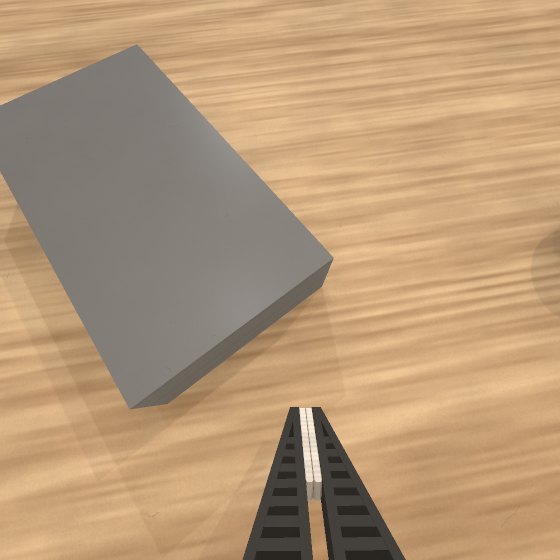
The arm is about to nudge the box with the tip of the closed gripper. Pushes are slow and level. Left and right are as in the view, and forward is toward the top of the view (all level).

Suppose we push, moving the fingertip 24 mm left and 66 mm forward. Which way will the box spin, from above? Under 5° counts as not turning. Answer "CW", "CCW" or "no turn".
CCW

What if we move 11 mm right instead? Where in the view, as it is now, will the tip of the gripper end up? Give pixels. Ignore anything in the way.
(331, 415)
